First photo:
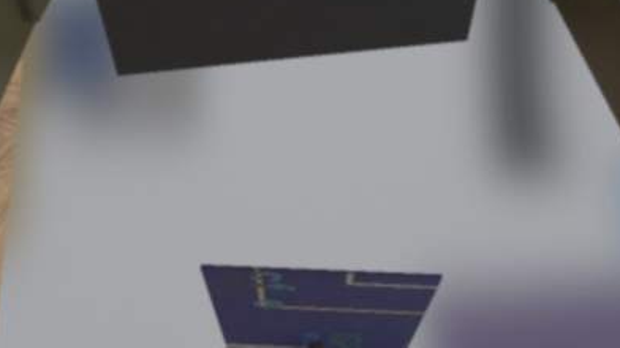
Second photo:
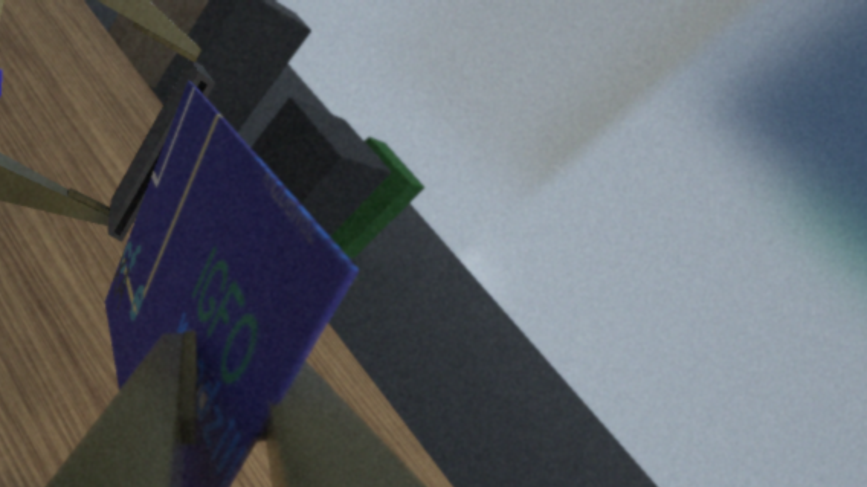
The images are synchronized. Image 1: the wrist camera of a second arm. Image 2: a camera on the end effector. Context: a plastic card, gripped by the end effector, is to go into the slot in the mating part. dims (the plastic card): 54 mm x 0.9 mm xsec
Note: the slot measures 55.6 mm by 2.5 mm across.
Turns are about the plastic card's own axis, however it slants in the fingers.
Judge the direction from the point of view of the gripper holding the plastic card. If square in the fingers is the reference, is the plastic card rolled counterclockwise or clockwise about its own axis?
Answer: Clockwise

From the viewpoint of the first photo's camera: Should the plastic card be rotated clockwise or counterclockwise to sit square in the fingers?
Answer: Clockwise

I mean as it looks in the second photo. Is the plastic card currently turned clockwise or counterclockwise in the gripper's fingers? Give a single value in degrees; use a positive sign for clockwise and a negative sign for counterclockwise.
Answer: 27
